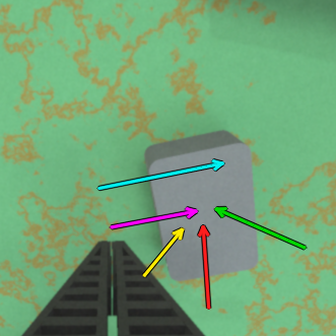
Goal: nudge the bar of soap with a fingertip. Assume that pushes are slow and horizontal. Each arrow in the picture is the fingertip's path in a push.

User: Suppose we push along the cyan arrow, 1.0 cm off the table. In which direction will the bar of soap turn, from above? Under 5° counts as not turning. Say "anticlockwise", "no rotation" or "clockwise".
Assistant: clockwise
